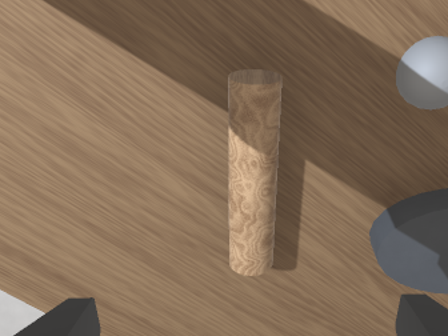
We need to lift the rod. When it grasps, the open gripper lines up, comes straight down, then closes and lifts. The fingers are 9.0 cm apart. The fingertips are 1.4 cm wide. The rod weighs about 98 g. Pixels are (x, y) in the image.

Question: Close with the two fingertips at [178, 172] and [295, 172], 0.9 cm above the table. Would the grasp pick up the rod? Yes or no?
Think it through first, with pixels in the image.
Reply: Way in: clear.
The fingers overlap it by 2.8 cm from their tips.
Width at the pads: 3.5 cm
Once gripped, the pads press on it head-on.
Weight: about 98 g
Center of mass: [252, 178], 0.1 cm horizontally from the middle of where it's gripped
The pads can hold that.
Answer: Yes
